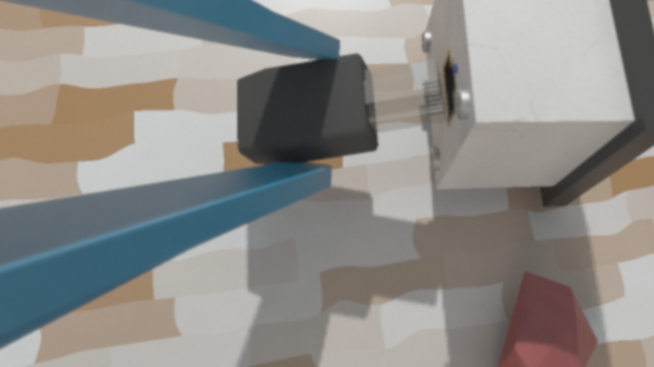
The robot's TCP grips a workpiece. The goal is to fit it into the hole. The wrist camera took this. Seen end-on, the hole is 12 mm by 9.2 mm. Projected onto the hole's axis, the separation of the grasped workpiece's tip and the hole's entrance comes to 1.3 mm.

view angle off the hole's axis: 78.8°
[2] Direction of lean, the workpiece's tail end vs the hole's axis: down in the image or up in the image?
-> down
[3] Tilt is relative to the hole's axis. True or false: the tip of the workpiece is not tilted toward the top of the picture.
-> False
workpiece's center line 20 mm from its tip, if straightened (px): (342, 90)
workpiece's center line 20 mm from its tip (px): (346, 105)
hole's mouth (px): (448, 87)
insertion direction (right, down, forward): [0.98, -0.01, 0.19]
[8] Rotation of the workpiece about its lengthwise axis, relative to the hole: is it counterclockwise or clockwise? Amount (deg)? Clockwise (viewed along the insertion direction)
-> 0.9° clockwise
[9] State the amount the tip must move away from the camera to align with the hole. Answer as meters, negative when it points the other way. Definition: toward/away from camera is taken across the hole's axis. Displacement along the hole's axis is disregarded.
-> -0.0013
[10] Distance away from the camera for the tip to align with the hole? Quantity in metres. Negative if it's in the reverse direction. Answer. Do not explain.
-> -0.0013
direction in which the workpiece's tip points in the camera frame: [0.99, -0.16, -0.05]
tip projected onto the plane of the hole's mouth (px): (447, 90)
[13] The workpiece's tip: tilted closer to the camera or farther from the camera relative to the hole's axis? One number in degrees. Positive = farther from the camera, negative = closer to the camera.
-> -13.5
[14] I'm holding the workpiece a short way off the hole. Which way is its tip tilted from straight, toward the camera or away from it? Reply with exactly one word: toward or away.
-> toward
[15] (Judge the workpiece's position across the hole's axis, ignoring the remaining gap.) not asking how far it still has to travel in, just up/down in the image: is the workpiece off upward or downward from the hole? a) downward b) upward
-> a
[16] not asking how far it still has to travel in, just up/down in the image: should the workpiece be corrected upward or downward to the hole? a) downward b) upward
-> b
